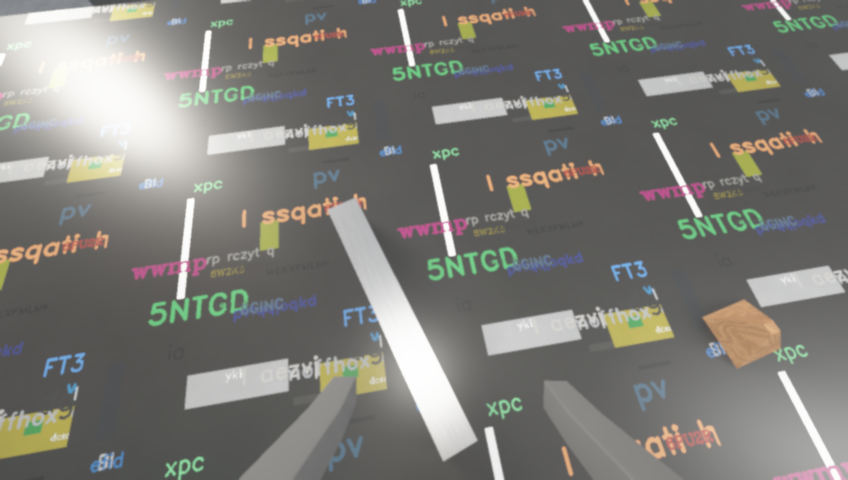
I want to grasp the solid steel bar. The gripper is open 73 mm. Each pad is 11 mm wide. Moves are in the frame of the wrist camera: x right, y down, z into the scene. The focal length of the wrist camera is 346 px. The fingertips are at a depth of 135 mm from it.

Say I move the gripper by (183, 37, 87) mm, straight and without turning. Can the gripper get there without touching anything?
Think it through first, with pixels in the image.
Path of the gripper's tip: (449, 392) to (725, 390)
Height above the table: 91 mm to -4 mm
After 193 mm, a finger hits the table at (641, 397).
Answer: No.

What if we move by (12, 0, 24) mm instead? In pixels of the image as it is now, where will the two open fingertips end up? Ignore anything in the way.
(392, 368) and (551, 371)

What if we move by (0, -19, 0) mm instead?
(356, 340) and (543, 344)

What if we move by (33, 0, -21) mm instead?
(443, 418) and (666, 422)
